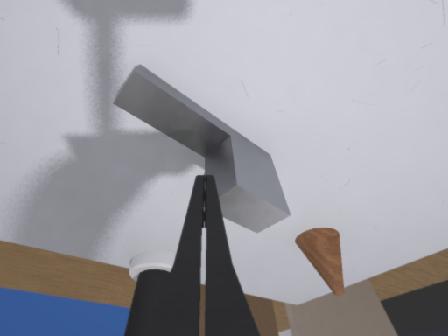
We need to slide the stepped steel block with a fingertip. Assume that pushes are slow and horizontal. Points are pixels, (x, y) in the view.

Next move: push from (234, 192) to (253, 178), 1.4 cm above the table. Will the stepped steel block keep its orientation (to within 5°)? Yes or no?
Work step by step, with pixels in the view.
In the view, it goes mostly right.
The center of mass is at (226, 162). Projected to the push's height, it's at (225, 152).
The push's line passes below the center of mass.
Pushing right, below the center of mass, turns it counterclockwise.
Answer: No
